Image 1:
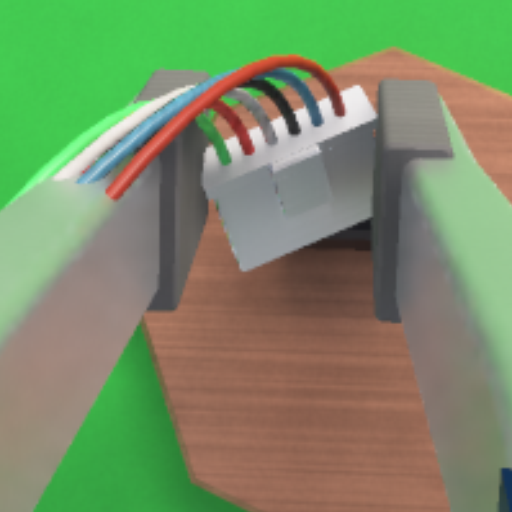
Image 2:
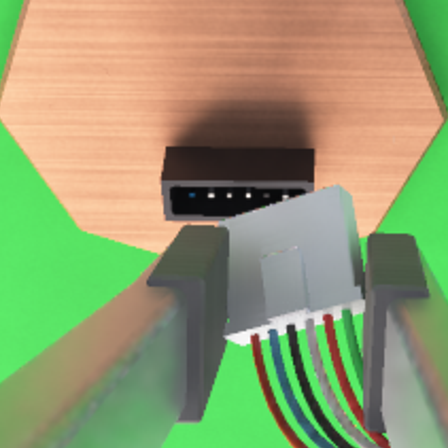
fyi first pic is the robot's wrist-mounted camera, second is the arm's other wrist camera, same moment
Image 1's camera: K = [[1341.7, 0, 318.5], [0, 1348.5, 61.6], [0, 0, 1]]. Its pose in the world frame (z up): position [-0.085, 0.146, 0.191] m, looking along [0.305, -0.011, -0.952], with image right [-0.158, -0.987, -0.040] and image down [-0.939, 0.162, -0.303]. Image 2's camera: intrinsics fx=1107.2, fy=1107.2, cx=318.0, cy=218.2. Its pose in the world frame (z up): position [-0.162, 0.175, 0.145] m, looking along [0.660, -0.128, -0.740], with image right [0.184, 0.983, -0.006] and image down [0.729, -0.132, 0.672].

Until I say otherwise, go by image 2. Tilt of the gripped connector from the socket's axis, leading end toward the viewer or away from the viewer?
Toward

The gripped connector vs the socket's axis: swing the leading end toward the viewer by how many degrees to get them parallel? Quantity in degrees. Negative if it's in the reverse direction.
-24

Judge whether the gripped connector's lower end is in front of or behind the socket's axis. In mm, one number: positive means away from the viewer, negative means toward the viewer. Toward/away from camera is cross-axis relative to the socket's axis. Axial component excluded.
-4.4

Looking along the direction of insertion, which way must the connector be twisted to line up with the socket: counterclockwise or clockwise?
clockwise

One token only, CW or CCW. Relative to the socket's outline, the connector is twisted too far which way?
CCW

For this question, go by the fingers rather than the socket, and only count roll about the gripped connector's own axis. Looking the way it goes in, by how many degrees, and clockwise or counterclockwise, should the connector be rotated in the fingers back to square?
It should be rotated 24° clockwise back to square.

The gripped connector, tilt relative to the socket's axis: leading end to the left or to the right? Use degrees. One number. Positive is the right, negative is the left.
-10

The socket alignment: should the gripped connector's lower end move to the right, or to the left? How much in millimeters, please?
7.2 mm left
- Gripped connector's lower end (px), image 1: (310,226)
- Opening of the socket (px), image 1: (368,207)
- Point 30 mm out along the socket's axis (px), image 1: (367,154)
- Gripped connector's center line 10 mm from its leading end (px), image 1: (296,180)
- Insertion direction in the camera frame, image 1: [0.04, 0.30, 0.95]
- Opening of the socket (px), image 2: (238,202)
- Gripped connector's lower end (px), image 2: (283,208)
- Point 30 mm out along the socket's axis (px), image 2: (225,343)
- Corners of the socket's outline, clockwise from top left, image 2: (168,186), (306,188), (306,217), (171,215)
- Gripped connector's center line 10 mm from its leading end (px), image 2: (292,268)
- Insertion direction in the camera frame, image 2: [0.01, -0.67, 0.74]
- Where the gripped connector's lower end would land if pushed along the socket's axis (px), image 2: (284,184)
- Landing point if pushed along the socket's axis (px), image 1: (312,234)

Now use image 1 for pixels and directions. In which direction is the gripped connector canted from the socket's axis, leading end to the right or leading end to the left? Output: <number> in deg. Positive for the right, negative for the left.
8

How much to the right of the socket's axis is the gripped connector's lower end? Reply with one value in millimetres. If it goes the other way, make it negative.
-7.6

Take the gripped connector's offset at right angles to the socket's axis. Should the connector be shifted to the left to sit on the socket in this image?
No
